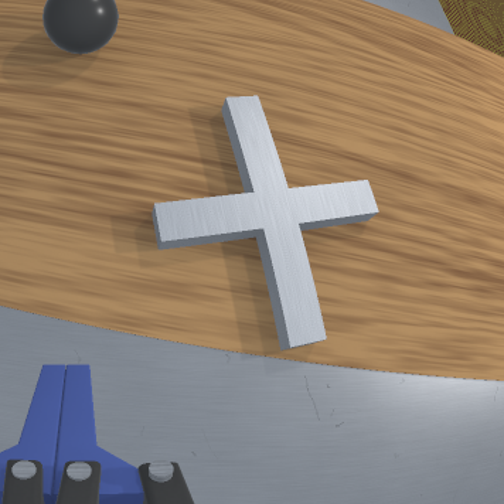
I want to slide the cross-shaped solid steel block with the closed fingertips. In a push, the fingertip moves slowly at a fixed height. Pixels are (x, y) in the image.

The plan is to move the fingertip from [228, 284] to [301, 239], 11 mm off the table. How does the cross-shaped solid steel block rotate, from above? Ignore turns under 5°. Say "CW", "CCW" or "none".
CCW
